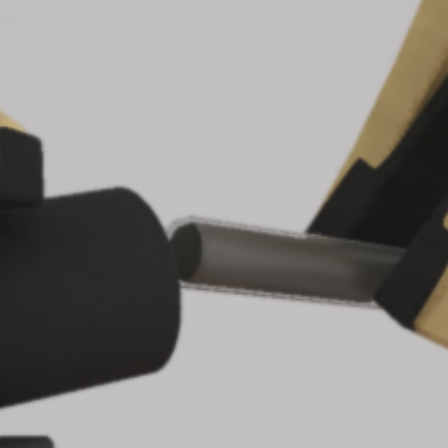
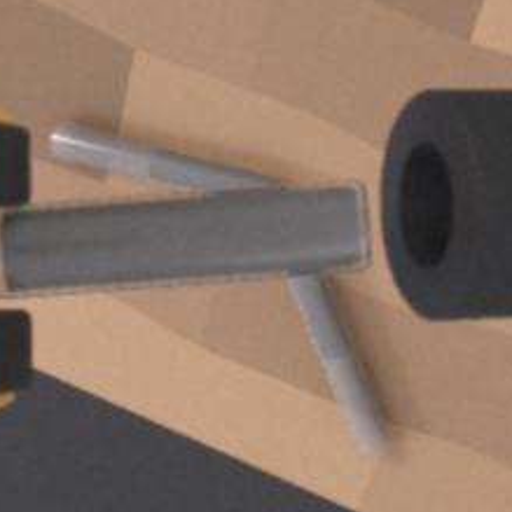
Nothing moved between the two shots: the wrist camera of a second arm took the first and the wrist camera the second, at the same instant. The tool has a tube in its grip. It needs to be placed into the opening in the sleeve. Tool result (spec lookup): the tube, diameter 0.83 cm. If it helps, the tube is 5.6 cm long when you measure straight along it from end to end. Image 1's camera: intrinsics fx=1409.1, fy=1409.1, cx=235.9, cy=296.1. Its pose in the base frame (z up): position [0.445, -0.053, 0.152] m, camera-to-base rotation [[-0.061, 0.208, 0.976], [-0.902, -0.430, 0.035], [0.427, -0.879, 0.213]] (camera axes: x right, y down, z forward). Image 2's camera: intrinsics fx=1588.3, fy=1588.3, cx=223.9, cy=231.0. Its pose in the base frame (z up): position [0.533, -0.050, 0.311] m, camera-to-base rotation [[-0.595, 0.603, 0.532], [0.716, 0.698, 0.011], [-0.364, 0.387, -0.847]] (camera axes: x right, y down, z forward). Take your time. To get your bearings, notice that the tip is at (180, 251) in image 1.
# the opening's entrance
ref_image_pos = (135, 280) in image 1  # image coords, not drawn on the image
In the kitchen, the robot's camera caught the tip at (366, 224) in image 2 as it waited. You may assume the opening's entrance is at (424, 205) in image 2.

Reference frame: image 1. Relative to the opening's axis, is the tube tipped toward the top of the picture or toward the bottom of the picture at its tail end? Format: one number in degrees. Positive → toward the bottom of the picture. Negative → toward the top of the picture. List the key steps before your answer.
Tip at (180, 251)
30 mm back along its center line: (356, 274)
If it were straight, that would be at (388, 212)
The difference has a component of 55.2 px toward the bottom of the picture
At about 7.94 px/mm, that's 55.2 / 7.94 = 7.0 mm
Its tail end leans asin(7.0 / 30) = 13° that way, so its tip points toward the top of the picture
So: 13
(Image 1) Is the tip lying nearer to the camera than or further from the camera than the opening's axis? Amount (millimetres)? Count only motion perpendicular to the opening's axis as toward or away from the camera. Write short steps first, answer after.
Image 1: tip at (180, 251), opening at (135, 280)
Image 2: tip at (366, 224), opening at (424, 205)
Let g be the gap along the axis, d the offset away from image 1's camera, and s the offset downward in image 1
s ≈ -2.3 mm
In image 1 it looks 5.6 mm out along the axis: 0.89 g - 0.45 d = 5.6
In image 2 it looks 1.6 mm across the axis (down is positive): 0.82 d - 0.57 s = 1.6
Solving: g = 6.5 mm, d = 0.4 mm
So: 0.4 mm further
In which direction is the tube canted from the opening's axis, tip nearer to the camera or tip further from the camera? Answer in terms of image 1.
nearer
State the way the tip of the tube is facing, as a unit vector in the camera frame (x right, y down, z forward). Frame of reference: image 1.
[-0.72, -0.08, -0.69]
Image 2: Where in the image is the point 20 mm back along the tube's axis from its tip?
(140, 241)
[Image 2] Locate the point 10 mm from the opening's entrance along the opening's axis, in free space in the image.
(321, 208)
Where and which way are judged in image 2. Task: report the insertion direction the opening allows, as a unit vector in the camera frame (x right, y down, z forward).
[0.95, -0.03, 0.31]
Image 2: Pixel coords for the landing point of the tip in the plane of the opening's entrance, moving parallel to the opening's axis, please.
(433, 223)
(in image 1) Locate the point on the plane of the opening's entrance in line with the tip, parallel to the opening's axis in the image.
(129, 260)
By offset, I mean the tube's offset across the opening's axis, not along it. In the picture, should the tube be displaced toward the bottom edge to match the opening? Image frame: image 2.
No
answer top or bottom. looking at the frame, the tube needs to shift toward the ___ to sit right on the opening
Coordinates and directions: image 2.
top
